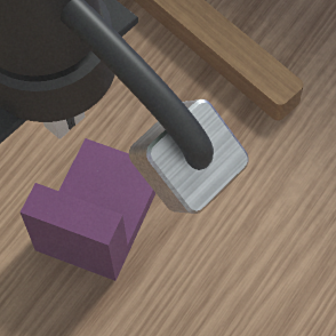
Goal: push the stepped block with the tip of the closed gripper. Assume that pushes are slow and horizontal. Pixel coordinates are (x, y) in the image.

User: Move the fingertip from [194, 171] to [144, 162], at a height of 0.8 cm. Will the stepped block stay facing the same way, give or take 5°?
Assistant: No

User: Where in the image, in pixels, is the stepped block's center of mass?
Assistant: [88, 218]

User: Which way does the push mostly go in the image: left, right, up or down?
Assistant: left
